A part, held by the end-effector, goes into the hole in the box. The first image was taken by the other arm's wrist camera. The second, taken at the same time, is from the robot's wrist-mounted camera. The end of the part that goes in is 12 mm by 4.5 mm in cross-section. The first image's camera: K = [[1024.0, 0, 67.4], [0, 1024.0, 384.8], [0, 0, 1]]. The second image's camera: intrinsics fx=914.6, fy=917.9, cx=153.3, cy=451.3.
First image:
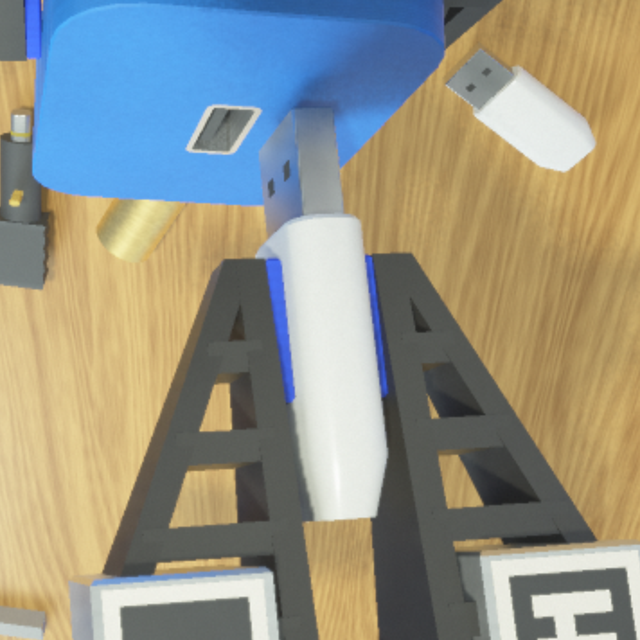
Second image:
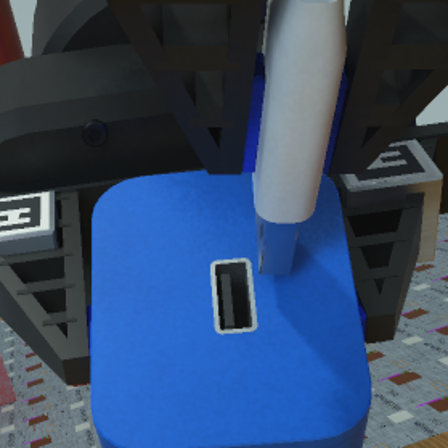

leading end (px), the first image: [293, 129]
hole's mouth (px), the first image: [221, 130]
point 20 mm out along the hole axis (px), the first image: [220, 299]
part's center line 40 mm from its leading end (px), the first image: [333, 496]
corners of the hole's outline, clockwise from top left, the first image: [213, 107], [255, 109], [229, 151], [191, 149]
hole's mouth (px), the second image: [233, 295]
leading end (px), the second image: [272, 244]
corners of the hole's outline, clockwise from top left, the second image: [214, 264], [246, 261], [252, 327], [219, 330]
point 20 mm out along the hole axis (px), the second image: [228, 195]
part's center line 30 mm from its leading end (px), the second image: [299, 70]
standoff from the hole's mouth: 2 mm
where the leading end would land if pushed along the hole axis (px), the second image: [272, 254]
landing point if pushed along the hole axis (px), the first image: [293, 109]
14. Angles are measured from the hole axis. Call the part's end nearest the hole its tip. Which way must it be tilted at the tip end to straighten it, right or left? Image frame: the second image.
right
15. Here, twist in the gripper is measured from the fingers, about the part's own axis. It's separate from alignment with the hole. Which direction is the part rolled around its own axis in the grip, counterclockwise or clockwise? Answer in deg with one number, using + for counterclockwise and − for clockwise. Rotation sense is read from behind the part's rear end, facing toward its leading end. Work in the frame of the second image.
0
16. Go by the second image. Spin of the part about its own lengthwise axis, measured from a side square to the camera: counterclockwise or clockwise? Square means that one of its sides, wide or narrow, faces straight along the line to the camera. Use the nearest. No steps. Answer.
counterclockwise
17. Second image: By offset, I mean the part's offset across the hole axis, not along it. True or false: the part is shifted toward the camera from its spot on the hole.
False
